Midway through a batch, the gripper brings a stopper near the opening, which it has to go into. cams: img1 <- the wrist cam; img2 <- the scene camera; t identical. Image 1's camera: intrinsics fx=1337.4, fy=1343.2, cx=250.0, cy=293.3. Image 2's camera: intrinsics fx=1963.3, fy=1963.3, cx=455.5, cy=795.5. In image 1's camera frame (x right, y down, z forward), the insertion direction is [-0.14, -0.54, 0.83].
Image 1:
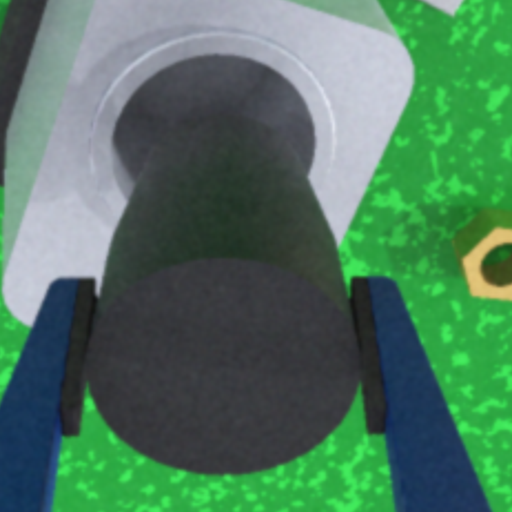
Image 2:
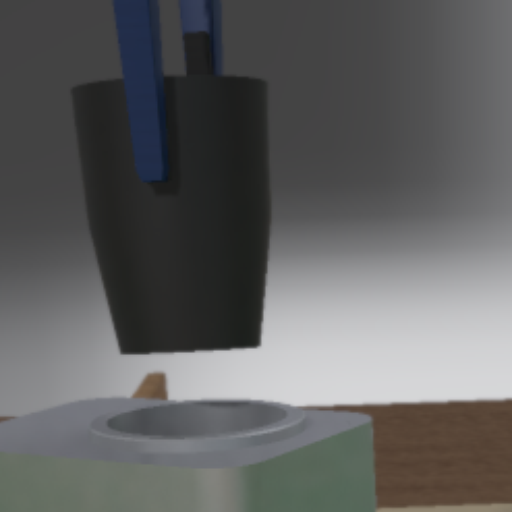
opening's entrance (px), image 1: (214, 150)
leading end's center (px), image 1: (223, 188)
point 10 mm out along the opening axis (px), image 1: (222, 181)
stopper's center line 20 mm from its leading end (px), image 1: (223, 263)
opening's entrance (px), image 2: (197, 418)
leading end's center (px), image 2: (190, 350)
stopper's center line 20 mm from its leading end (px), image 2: (181, 233)
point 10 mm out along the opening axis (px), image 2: (192, 361)
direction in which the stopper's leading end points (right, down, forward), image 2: [0.05, 0.97, 0.24]
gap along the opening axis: 1.19 cm
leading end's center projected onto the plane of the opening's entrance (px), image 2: (196, 418)
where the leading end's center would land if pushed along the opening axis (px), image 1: (214, 152)

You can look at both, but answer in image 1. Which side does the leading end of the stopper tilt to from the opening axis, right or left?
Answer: right

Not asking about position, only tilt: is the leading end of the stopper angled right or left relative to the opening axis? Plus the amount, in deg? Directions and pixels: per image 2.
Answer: 0°
